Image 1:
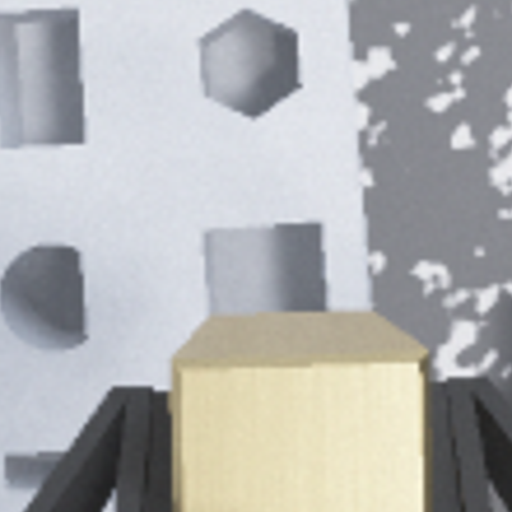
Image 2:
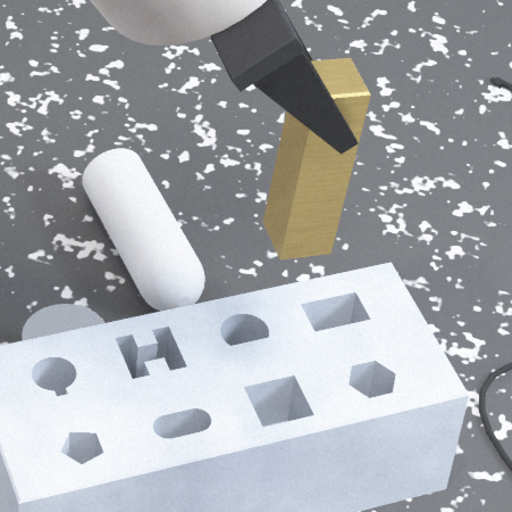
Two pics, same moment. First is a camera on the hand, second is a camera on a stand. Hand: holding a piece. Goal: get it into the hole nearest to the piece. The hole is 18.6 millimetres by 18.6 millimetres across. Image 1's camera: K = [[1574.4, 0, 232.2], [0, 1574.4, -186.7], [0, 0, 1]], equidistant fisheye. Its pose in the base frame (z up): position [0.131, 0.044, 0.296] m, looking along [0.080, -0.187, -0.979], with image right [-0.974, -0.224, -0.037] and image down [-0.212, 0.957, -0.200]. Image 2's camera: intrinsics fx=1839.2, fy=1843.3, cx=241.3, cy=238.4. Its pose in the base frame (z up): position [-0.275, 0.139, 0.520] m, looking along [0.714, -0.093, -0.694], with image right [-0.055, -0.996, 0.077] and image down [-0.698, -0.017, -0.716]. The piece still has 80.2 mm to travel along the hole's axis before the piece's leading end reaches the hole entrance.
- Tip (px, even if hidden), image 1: (292, 390)
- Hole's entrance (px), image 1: (266, 284)
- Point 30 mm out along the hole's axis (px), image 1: (262, 306)
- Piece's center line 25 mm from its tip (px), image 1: (295, 416)
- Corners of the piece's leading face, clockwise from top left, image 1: (217, 320), (363, 315), (368, 458), (220, 463)
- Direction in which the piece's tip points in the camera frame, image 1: [0.03, 0.27, 0.96]
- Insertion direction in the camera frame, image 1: [0.04, 0.20, 0.98]
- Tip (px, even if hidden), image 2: (296, 239)
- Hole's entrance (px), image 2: (278, 400)
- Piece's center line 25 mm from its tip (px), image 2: (310, 178)
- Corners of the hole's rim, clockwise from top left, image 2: (243, 386), (294, 375), (314, 415), (262, 427)
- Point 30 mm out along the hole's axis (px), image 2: (287, 340)
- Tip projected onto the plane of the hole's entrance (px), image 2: (273, 411)
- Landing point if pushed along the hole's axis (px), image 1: (292, 305)
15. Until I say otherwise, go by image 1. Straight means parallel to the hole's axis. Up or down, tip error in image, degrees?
Down 4°
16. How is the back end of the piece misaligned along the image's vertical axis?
Tilted up
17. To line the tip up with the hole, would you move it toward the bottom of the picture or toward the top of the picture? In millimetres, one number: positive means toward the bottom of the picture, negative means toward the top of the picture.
-3.2
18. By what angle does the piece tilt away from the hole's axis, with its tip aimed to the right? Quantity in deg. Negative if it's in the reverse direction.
-1
